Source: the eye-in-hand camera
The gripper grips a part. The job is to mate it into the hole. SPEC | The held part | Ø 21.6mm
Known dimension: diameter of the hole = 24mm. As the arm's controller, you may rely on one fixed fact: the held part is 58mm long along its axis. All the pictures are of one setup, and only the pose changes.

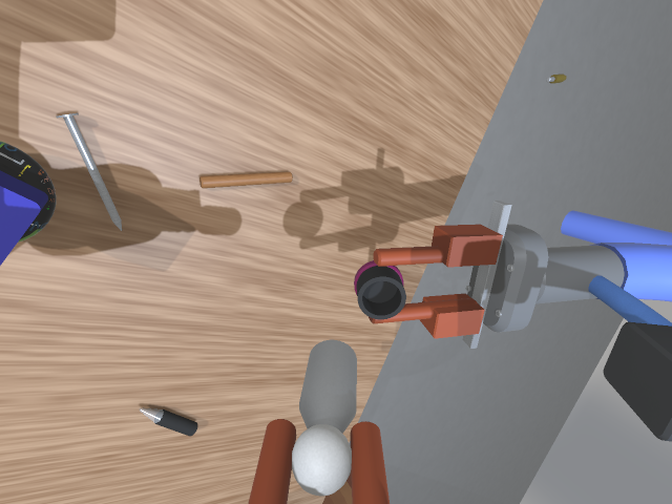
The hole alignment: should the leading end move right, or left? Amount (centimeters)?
right, 2.80 cm

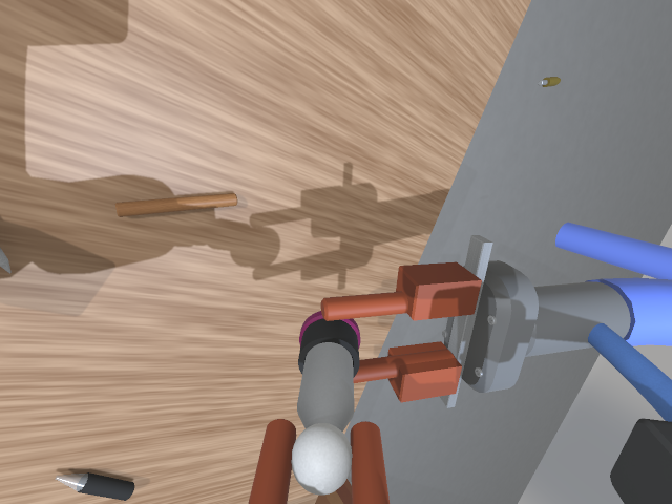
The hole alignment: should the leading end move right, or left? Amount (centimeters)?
0.00 cm
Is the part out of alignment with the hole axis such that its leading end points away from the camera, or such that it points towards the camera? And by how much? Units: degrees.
away, 2 deg

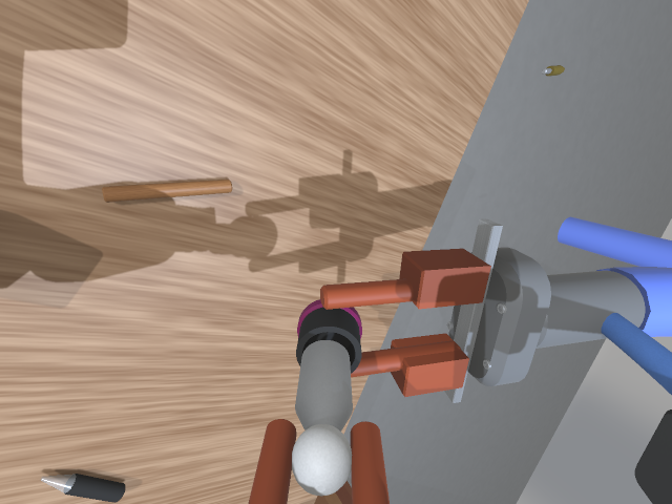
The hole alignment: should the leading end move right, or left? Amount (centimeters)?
right, 0.13 cm
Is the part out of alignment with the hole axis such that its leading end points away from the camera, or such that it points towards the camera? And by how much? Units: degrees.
0 deg

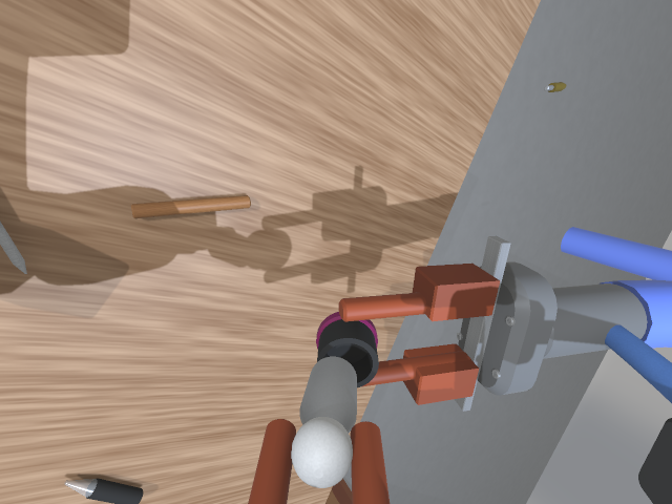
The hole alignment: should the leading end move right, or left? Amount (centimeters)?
right, 0.68 cm
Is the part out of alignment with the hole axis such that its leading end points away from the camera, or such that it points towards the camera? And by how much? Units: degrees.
away, 14 deg

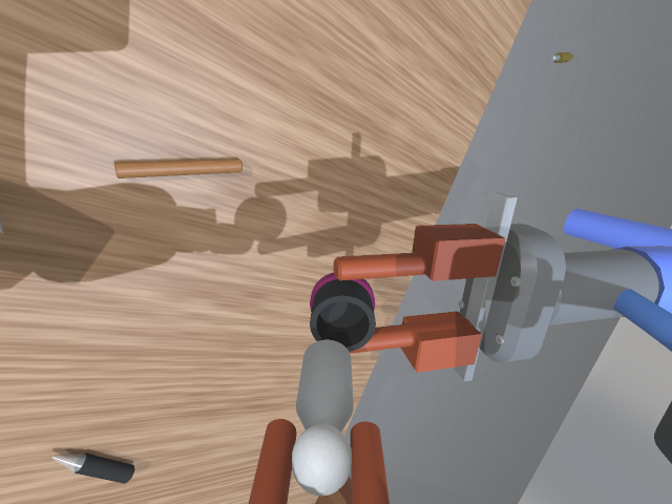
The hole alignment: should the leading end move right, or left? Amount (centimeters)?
right, 0.67 cm
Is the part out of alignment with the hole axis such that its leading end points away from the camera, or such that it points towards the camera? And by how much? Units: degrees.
0 deg

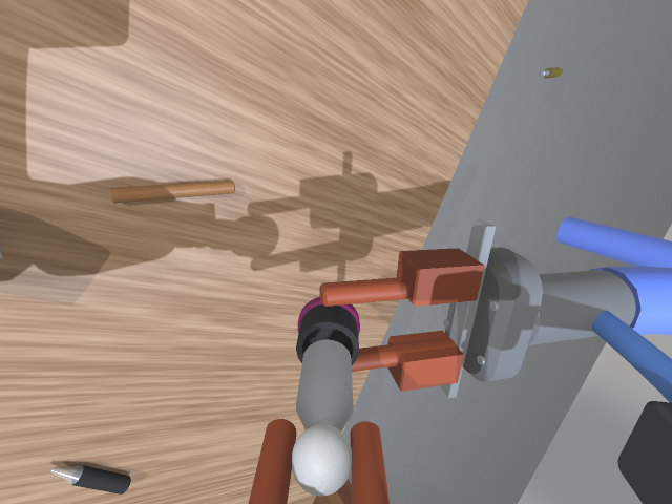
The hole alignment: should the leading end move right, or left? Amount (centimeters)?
0.00 cm
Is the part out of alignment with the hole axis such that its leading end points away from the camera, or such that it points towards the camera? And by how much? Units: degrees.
0 deg

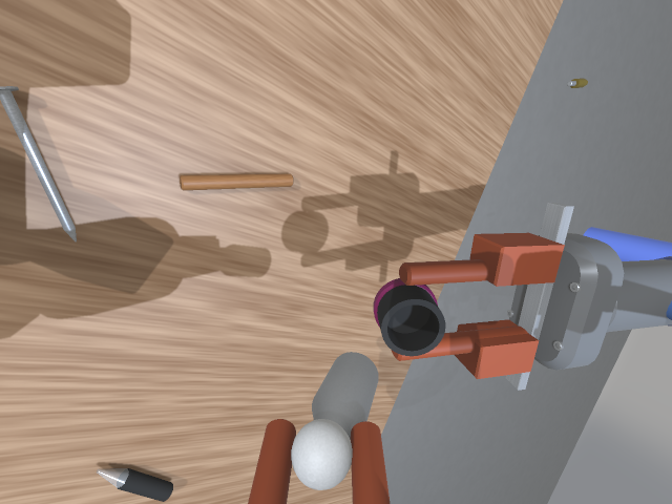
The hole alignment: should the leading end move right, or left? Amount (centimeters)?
right, 3.05 cm
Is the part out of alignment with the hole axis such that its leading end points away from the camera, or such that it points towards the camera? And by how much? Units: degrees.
away, 10 deg

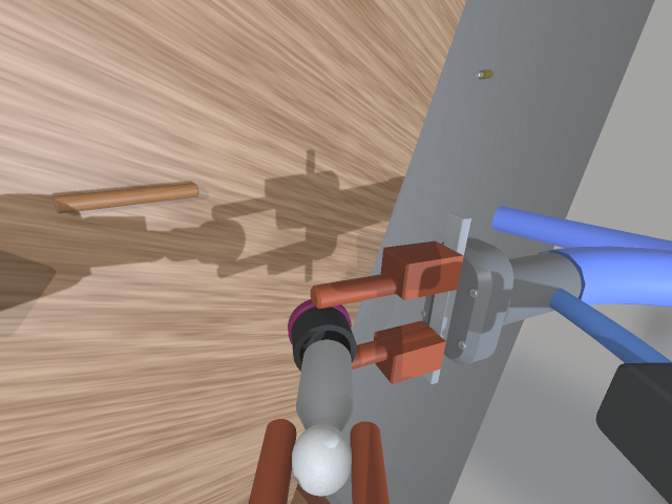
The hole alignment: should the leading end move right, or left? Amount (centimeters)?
0.00 cm
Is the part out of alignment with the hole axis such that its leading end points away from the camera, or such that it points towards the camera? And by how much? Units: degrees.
away, 2 deg
